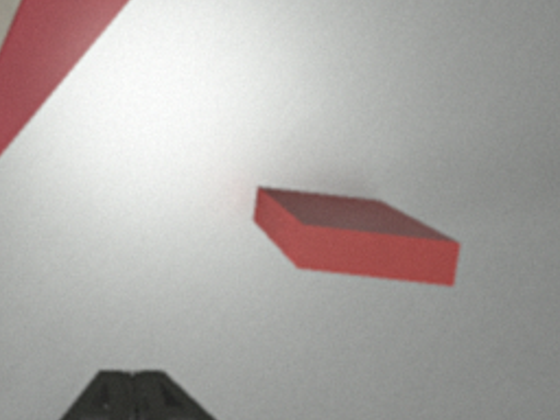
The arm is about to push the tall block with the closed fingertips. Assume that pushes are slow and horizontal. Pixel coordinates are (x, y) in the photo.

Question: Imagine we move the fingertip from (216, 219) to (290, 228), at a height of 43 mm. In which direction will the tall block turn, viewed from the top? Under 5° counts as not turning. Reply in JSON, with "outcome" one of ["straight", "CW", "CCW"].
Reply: {"outcome": "straight"}
